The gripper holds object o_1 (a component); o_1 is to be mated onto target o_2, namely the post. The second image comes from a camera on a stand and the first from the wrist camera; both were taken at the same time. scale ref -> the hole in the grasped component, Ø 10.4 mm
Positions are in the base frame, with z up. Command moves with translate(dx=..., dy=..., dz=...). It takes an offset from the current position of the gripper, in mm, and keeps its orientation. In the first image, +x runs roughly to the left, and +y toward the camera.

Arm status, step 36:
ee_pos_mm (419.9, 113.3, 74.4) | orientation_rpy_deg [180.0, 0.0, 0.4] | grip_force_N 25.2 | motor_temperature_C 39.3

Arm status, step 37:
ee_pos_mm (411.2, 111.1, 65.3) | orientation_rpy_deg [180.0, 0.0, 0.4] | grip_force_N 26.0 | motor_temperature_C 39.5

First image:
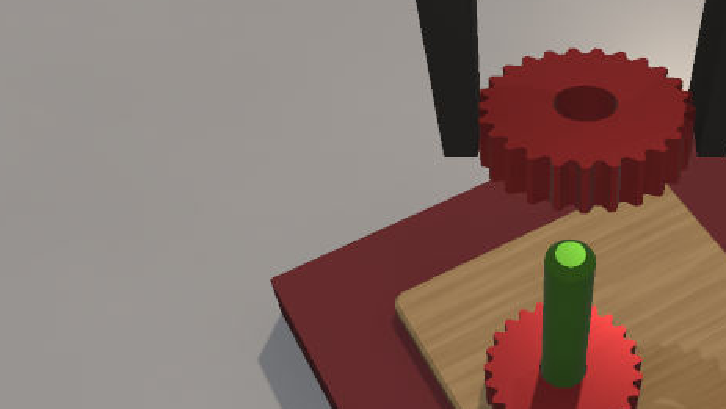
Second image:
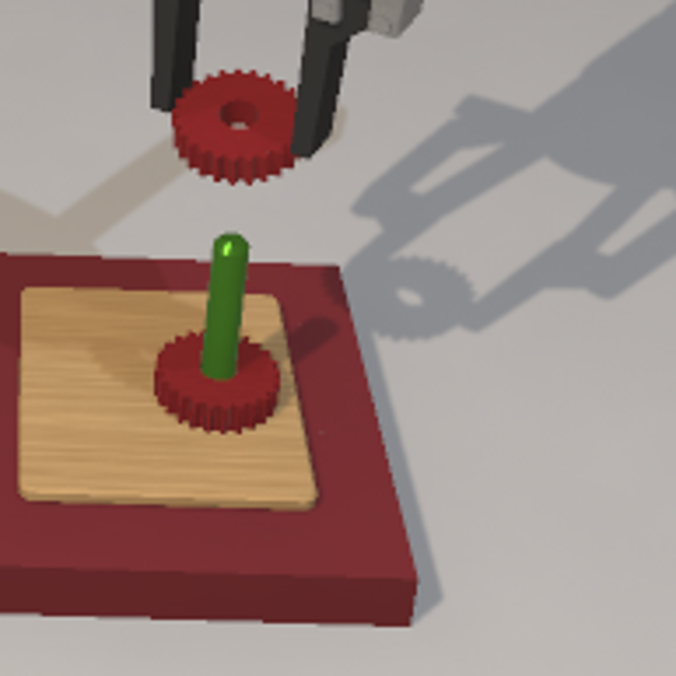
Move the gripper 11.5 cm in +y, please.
translate(dx=0.0, dy=115.0, dz=0.0)

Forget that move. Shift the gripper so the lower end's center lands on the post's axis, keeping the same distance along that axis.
translate(dx=1.0, dy=-0.2, dz=0.0)

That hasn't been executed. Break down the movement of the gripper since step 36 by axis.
(-8.7, -2.2, -9.1)

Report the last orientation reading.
[180.0, 0.0, 0.4]
